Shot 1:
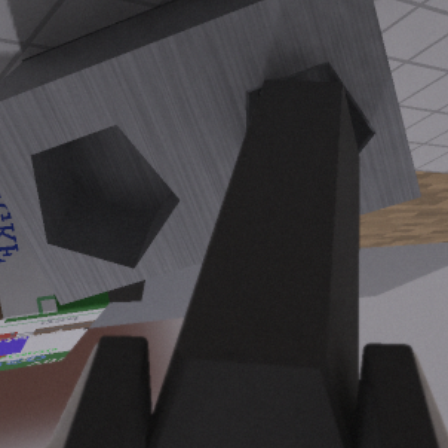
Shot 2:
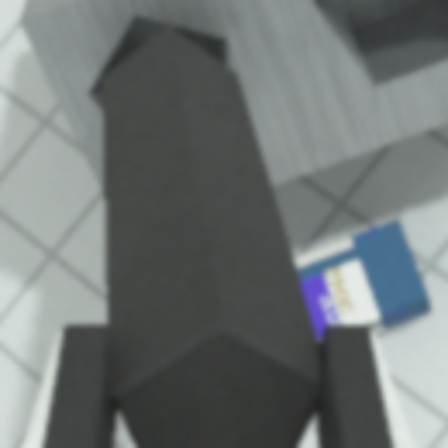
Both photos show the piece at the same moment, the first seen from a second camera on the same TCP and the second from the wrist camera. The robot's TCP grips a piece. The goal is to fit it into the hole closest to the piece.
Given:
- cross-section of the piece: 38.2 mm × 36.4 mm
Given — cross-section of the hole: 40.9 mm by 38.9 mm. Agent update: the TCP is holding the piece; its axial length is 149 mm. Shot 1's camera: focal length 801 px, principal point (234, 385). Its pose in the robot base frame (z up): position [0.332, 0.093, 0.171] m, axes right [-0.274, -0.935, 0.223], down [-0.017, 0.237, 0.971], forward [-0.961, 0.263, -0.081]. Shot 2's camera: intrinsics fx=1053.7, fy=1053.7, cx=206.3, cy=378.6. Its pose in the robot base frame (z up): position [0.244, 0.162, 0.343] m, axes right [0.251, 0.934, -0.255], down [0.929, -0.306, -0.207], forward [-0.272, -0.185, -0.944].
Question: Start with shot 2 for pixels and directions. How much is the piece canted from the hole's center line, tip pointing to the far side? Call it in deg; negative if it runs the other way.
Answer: 1.1
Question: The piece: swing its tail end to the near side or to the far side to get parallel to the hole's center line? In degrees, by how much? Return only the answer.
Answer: 1.1° to the far side
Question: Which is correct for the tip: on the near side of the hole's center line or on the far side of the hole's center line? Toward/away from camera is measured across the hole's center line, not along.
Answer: far side
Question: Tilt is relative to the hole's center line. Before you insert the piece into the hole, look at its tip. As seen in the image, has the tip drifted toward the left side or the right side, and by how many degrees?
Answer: The left side, 2.5 degrees
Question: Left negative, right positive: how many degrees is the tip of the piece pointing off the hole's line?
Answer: -2.5°
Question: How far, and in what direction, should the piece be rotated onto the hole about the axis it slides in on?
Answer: 20.8 degrees counterclockwise
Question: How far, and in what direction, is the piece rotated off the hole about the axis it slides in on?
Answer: 20.8 degrees clockwise
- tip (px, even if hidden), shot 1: (300, 133)
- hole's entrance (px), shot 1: (304, 133)
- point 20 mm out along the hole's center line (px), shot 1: (303, 154)
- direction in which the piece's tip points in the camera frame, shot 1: [0.13, -0.59, 0.80]
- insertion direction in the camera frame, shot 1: [0.08, -0.58, 0.81]
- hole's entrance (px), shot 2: (165, 88)
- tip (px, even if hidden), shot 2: (170, 95)
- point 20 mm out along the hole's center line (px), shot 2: (166, 117)
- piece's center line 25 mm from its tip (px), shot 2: (175, 130)
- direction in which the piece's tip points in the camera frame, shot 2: [-0.09, -0.59, 0.80]
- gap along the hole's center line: 2.6 mm
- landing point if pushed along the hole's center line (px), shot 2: (170, 91)
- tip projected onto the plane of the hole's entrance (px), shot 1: (300, 130)
